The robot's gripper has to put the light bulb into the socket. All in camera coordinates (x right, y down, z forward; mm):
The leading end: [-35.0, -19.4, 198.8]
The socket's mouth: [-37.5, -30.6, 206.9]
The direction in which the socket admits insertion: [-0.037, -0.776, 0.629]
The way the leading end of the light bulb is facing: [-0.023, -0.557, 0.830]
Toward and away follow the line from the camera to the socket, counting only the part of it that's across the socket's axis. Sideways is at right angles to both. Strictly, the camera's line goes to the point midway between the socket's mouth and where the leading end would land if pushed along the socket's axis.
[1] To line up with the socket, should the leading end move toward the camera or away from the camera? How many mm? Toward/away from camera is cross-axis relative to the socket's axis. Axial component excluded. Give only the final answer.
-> 0 mm

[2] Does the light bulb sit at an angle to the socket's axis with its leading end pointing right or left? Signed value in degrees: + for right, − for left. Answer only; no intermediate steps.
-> +4

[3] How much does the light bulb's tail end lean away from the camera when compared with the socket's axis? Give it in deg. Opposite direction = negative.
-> -17
